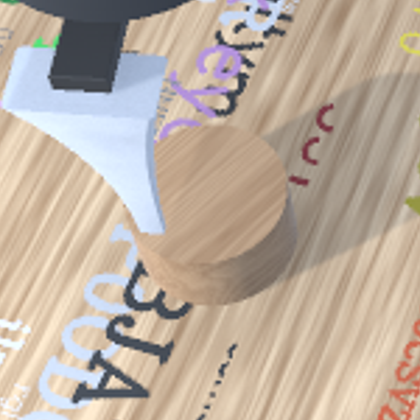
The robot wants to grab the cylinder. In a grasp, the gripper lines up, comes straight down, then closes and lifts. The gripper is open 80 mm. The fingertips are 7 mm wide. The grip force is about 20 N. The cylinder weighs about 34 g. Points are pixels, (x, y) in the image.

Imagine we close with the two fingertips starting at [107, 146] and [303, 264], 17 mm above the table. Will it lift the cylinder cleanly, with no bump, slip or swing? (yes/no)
yes
